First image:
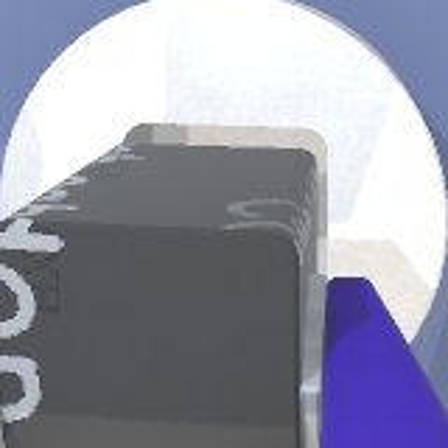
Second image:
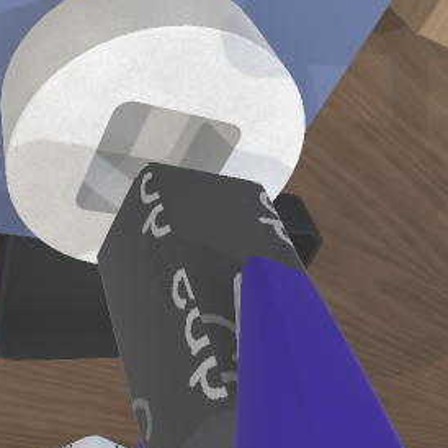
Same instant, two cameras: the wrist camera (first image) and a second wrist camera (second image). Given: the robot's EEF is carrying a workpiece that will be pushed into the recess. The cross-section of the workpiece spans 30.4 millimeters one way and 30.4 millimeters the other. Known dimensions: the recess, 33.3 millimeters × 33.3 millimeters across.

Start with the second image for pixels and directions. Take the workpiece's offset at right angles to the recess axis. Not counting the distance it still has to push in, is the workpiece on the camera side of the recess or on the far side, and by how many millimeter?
On the far side, 0.9 mm.
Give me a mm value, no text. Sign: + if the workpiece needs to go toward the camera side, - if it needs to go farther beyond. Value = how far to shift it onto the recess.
0.9
